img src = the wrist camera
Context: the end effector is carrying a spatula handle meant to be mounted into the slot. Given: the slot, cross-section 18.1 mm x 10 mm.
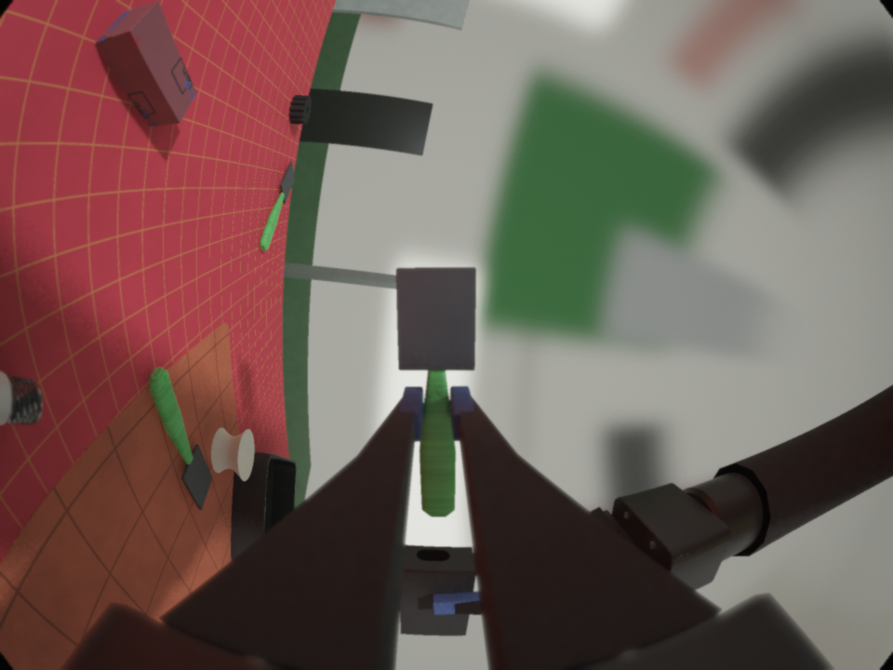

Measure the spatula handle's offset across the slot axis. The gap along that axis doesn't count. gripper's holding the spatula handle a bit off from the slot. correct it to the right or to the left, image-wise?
to the left

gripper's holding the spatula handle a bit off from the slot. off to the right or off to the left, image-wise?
to the right

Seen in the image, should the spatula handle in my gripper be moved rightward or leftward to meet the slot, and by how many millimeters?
Leftward, 1.3 mm

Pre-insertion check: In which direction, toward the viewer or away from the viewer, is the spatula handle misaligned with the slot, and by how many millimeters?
Toward the viewer, 6.6 mm

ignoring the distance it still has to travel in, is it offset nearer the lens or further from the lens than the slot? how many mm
nearer the lens, 6.6 mm

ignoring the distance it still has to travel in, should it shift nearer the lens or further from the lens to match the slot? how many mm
further from the lens, 6.6 mm

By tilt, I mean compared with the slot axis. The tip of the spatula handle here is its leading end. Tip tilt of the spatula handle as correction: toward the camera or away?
As correction, the tip should be tilted 6° toward the camera.

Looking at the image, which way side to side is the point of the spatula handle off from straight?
Right

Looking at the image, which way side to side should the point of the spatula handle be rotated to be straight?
Left

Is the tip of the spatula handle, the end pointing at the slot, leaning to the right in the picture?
Yes
